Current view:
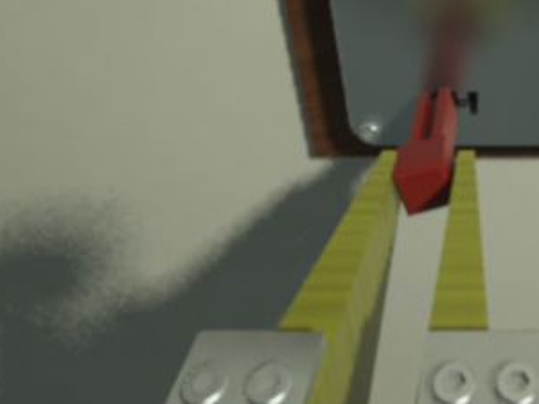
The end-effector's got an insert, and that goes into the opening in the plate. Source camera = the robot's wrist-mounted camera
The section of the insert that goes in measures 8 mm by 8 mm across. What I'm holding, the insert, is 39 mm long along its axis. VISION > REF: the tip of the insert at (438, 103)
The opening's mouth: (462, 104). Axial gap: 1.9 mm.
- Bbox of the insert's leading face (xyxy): [419, 86, 456, 119]
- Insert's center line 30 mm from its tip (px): (428, 168)
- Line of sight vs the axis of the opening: 38 deg
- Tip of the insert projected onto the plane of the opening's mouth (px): (438, 98)
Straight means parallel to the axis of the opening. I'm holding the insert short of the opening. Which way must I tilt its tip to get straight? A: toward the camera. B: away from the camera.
A
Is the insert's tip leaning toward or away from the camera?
It's leaning away from the camera.
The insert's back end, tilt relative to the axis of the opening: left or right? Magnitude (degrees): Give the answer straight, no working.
Right, 1 deg
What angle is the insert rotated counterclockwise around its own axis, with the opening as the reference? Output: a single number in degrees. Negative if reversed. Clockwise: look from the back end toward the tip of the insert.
15
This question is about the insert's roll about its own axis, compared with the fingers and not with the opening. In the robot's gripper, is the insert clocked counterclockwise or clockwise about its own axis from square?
Counterclockwise
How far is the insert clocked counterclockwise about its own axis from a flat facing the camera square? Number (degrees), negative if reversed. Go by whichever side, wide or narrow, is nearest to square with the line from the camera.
25
